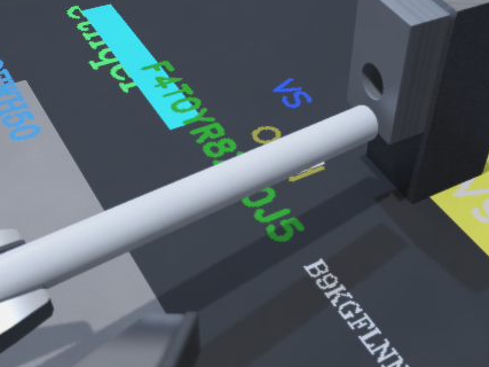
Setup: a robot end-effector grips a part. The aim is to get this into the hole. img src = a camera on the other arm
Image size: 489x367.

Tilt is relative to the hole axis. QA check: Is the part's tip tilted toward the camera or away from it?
The tip is tilted 10° away from the camera.

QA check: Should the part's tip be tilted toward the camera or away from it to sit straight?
The tip should be tilted 10° toward the camera.

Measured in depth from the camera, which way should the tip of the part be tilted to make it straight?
Toward the camera

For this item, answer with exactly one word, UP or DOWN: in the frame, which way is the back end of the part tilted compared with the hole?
DOWN

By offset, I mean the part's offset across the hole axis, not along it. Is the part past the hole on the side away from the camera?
Yes

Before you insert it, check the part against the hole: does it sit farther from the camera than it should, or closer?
Farther

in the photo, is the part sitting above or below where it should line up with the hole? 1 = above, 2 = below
2

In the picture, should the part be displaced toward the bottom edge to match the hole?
No

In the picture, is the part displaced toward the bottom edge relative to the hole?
Yes
